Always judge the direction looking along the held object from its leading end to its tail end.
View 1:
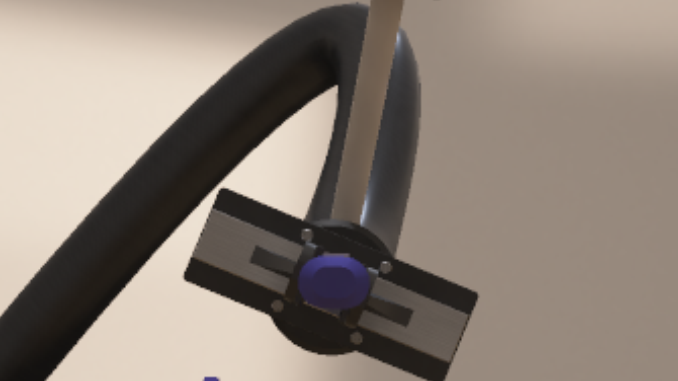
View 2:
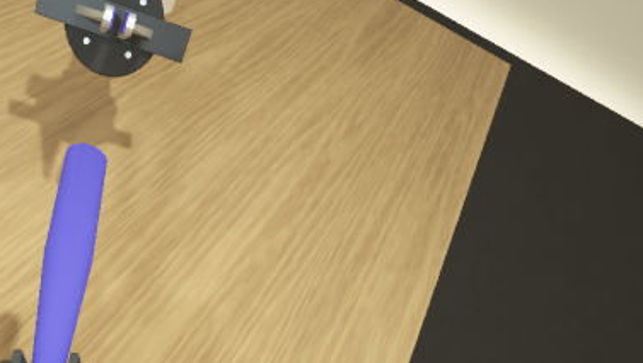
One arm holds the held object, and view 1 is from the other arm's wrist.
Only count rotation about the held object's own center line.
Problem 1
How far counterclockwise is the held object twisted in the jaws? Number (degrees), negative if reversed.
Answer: 20
